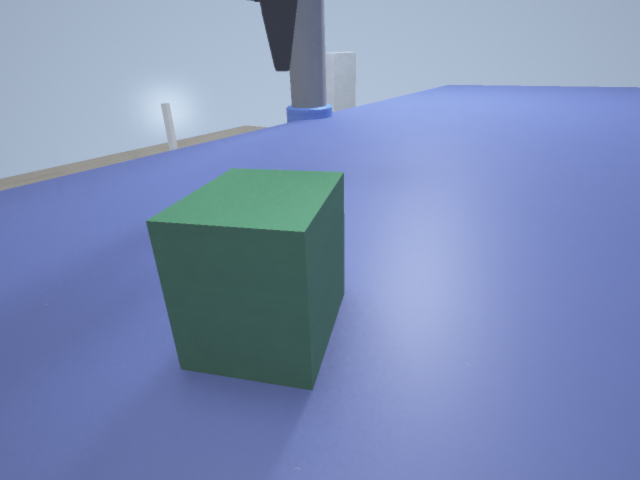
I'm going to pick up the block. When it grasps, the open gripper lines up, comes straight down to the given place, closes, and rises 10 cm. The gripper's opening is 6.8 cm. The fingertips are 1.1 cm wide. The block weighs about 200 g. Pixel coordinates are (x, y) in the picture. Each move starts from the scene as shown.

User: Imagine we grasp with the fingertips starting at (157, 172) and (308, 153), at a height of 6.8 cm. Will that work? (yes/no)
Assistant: no

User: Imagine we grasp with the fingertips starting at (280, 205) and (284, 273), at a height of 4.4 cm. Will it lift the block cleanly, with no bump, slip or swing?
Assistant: No.

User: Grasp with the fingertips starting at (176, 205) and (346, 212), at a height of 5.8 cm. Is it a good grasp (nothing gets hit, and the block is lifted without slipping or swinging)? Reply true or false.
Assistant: true
